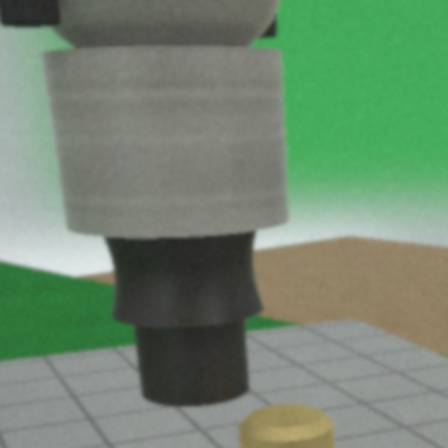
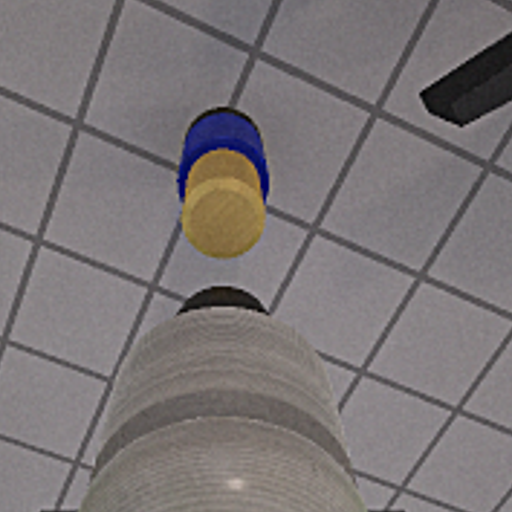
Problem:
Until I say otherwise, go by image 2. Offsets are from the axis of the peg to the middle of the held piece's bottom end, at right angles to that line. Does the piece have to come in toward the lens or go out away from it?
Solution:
in
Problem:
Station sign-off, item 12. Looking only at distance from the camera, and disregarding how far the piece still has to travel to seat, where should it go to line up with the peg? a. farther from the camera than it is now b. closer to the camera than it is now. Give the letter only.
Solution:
b
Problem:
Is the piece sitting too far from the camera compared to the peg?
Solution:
Yes
